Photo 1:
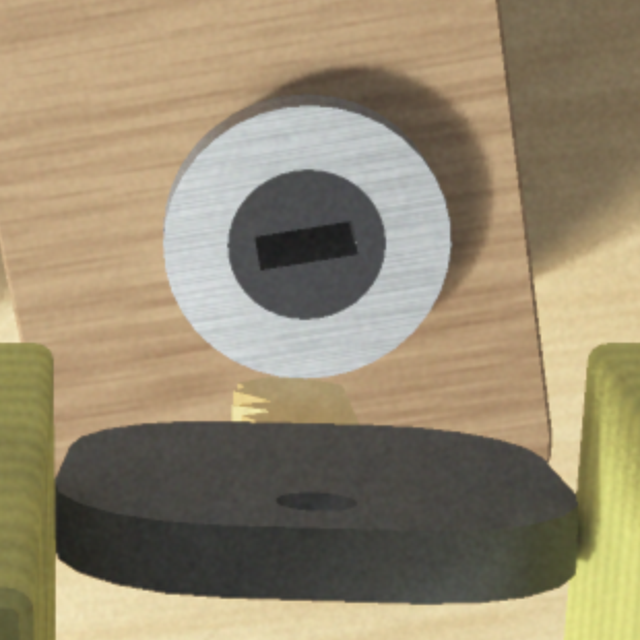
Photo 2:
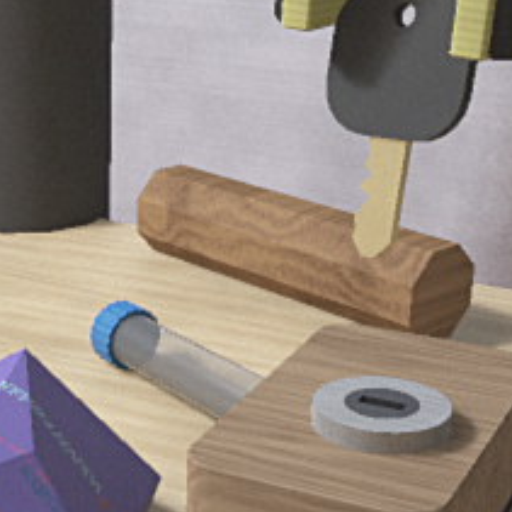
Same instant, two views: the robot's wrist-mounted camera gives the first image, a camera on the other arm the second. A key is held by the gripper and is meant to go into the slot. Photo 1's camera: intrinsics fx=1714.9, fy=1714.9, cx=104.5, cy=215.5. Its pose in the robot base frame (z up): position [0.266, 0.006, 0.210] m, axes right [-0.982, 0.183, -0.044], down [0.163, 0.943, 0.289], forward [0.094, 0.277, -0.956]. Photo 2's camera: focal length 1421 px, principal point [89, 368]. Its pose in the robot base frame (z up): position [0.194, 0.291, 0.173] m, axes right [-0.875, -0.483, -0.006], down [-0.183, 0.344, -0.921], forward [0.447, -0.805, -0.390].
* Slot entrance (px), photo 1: [306, 245]
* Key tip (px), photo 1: [284, 393]
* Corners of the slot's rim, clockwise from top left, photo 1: [254, 236], [353, 220], [358, 254], [260, 270]
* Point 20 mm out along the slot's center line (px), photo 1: [324, 324]
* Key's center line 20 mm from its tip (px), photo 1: [296, 447]
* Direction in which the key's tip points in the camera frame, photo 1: [0.07, -0.06, 1.00]
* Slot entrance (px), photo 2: [381, 403]
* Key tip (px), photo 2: [369, 256]
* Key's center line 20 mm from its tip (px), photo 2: [387, 144]
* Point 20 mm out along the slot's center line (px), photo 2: [390, 302]
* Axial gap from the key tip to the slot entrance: 28.5 mm
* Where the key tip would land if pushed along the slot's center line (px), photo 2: [358, 402]
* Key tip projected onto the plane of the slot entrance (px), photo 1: [266, 269]
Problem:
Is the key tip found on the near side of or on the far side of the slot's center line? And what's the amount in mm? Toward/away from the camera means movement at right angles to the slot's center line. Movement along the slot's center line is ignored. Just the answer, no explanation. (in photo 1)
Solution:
1.6 mm to the far side
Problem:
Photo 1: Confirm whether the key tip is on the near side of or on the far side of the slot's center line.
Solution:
Far side
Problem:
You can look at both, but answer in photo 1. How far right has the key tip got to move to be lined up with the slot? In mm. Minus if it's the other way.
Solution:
3.9
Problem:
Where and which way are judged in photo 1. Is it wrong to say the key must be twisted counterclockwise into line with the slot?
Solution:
No
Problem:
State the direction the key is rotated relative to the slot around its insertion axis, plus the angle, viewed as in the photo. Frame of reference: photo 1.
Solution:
clockwise, 11°
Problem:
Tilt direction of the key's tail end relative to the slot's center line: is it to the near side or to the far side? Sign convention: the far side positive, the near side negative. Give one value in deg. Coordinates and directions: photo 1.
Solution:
-13
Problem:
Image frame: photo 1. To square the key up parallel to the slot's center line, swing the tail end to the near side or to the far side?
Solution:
Far side
